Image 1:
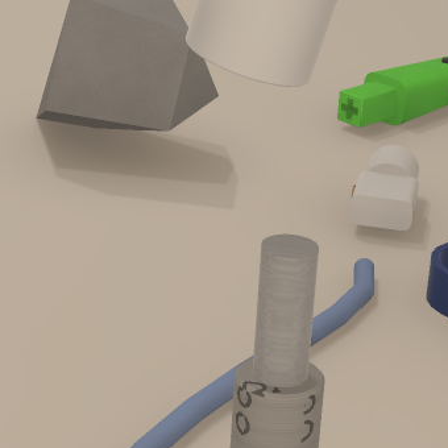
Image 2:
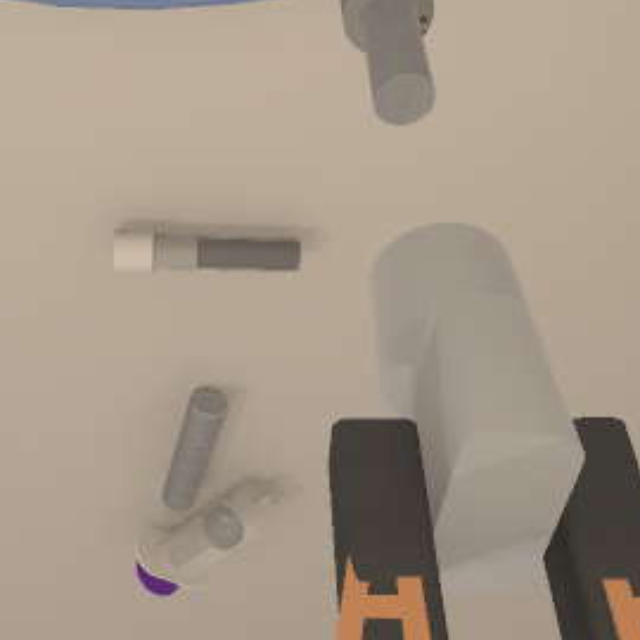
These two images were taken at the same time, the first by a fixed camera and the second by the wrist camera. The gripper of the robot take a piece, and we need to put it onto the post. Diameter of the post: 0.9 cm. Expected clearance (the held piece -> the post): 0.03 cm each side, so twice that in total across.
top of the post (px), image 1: (290,246)
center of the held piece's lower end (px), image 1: (248,60)
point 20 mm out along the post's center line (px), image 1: (299,123)
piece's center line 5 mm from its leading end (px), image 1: (258,27)
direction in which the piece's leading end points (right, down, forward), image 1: [-0.34, 0.85, 0.40]
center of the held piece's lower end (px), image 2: (439,284)
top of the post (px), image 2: (404,99)
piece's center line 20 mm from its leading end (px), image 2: (462,376)
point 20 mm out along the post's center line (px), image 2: (421,188)
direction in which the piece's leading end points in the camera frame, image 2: [0.09, -0.59, 0.80]
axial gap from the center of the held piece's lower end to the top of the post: 29.8 mm
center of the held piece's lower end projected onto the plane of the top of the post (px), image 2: (413,145)
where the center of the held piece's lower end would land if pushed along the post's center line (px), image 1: (236,248)
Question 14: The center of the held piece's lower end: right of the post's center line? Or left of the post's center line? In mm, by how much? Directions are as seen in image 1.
8.2 mm left
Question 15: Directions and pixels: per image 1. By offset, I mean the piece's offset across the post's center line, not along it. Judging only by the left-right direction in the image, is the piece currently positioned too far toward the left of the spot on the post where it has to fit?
Yes
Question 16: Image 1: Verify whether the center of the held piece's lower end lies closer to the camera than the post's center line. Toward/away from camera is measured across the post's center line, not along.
yes
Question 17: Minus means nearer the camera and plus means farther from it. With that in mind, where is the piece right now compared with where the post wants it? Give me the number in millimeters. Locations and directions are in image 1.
-2.4 mm
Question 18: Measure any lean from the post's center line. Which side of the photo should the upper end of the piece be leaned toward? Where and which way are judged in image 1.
The left.
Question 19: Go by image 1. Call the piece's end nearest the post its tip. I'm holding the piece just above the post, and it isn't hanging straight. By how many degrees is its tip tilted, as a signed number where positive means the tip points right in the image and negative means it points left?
-14.0°
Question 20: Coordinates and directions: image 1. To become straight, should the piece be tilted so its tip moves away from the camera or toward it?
It should be tilted so its tip moves away from the camera.
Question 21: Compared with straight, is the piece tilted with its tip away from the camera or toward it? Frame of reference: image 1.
It's tilted with its tip toward the camera.
